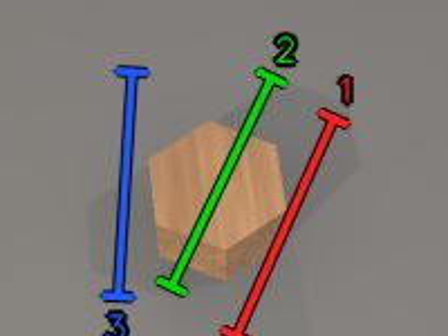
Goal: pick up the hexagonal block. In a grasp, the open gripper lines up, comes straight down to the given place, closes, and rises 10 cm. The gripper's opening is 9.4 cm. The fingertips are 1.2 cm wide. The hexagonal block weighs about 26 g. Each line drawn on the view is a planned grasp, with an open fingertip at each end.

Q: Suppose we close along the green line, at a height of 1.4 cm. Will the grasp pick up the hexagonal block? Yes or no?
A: Yes
